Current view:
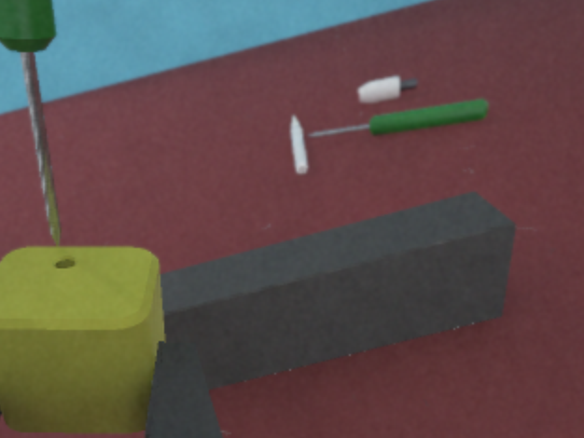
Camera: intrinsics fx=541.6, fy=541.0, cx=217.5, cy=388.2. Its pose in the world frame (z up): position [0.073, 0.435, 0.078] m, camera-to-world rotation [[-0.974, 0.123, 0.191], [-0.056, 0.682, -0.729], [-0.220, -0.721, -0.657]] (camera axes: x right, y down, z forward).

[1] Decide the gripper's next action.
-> Swing the grasped probe's rear end 3° to the left, pivoting on its leading end. Shift the grasped probe 1 mm to the right and 7 mm toward the viewer. Then slide it straight in.
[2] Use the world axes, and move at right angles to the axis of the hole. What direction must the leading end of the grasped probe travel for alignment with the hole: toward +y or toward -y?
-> +y
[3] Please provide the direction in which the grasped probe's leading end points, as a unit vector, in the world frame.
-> [0.26, 0.06, -0.96]
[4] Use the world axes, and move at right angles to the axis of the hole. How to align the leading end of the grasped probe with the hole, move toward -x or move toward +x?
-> -x
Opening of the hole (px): x=64, y=262
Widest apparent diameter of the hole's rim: 21 px
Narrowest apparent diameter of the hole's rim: 10 px
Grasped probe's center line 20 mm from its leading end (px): x=41, y=141
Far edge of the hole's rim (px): x=63, y=257
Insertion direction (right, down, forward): [0.00, 0.75, 0.66]
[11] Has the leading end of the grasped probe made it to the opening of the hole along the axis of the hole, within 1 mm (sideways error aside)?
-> Yes
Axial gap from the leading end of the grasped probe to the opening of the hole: 0 mm
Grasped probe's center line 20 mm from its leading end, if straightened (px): x=36, y=141
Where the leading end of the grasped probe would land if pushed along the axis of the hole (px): x=58, y=247
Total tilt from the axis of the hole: 3°
